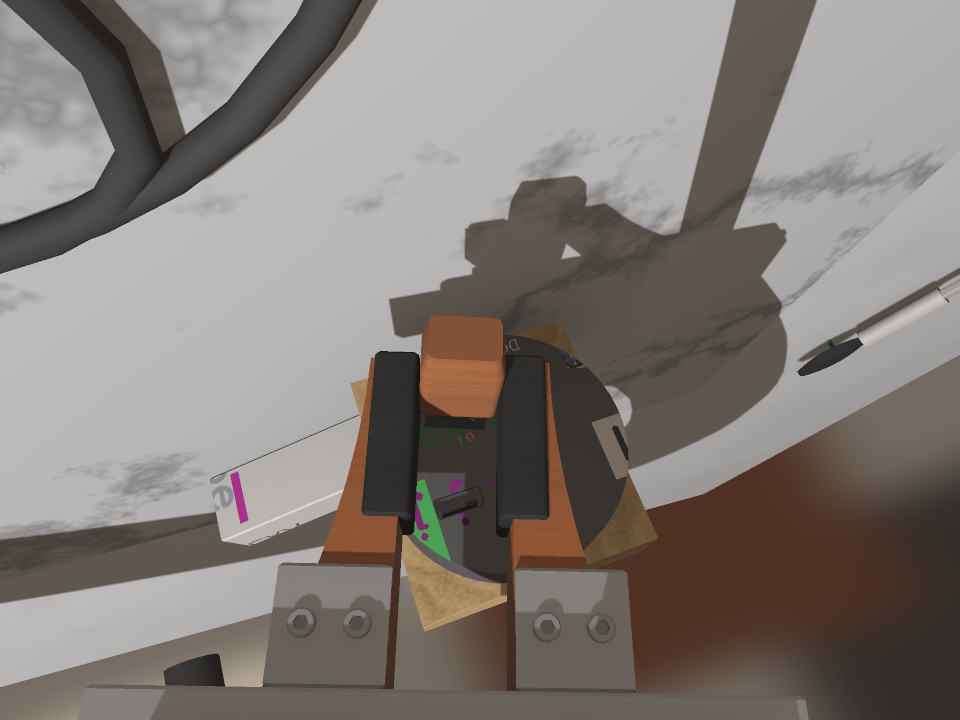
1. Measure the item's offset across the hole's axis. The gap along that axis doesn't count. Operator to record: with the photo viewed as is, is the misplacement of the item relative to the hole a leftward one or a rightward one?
Leftward
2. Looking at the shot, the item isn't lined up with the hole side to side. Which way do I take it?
Right
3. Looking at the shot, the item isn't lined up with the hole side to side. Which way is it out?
Left
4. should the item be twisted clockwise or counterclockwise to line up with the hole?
counterclockwise
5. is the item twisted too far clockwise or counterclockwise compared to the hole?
clockwise
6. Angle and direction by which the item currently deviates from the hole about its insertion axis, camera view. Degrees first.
20° clockwise
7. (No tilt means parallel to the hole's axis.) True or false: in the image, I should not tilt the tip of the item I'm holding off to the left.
True
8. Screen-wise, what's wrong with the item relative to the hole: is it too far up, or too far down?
It's too far up on the screen.
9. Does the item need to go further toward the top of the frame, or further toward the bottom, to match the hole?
Further toward the bottom
